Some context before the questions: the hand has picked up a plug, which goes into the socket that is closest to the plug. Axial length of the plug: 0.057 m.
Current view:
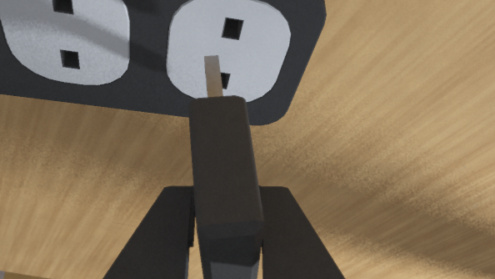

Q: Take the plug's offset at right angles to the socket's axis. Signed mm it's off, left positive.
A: 4 mm
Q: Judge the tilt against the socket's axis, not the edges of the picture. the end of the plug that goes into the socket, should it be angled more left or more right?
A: right
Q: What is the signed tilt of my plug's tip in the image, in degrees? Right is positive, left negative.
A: -7°
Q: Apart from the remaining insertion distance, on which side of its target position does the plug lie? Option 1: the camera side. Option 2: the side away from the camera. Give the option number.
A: 2
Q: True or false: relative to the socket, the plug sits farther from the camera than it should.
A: True
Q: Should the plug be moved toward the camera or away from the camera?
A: toward the camera
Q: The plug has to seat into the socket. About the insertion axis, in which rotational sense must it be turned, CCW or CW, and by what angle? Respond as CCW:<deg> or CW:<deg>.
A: CW:10
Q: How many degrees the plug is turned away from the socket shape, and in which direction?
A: 10° counterclockwise
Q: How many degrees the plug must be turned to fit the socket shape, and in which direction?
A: 10° clockwise
